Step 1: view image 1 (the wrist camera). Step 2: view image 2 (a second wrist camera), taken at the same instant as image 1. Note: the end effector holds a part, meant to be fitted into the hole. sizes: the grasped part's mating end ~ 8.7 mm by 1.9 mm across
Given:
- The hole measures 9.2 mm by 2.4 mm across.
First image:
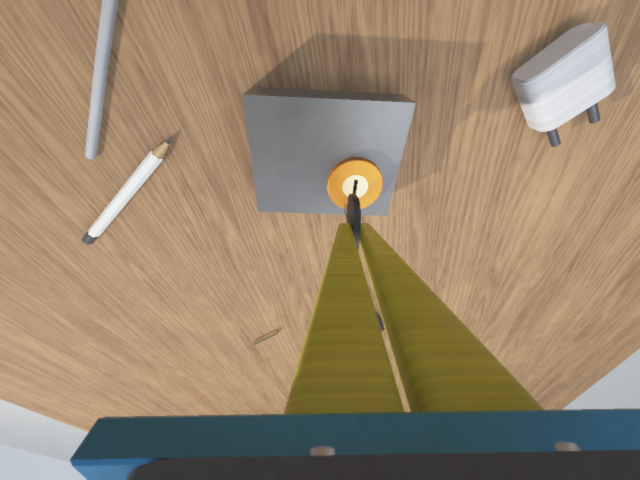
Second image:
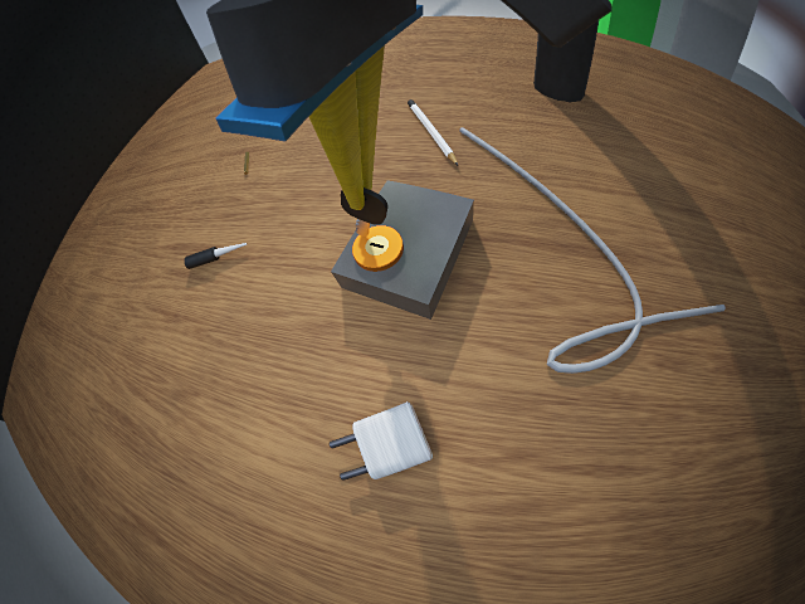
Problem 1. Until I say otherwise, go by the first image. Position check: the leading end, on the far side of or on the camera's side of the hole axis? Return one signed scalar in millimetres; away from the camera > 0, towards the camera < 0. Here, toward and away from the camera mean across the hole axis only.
11.3
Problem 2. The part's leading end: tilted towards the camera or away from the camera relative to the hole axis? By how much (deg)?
Away, 17 degrees
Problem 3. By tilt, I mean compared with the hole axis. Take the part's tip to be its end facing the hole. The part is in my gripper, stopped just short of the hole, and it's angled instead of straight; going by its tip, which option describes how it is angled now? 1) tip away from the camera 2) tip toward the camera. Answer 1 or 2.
1
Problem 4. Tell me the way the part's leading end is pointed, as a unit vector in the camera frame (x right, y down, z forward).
[-0.01, -0.37, 0.93]
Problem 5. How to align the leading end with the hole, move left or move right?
Right
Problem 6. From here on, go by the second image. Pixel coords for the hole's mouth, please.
(376, 245)
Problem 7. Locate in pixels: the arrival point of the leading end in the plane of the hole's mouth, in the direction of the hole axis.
(361, 235)
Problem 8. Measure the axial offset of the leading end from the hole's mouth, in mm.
0.6 mm
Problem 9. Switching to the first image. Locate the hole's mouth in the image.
(355, 187)
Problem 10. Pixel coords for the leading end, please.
(345, 206)
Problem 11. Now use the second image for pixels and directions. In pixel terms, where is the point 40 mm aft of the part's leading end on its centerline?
(364, 197)
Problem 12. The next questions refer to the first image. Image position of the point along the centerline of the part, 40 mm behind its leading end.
(354, 228)
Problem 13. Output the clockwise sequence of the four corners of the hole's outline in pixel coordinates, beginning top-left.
(354, 179), (358, 179), (356, 194), (352, 194)
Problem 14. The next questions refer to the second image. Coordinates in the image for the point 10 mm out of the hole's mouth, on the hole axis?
(373, 235)
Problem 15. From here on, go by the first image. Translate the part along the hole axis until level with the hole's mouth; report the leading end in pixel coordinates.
(345, 206)
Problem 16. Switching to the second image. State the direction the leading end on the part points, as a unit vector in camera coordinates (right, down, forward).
[-0.14, 0.32, 0.94]
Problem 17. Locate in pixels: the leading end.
(361, 234)
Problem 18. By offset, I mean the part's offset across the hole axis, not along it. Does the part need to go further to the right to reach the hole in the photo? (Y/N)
Y
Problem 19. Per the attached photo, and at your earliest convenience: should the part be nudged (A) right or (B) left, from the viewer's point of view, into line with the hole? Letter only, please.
A
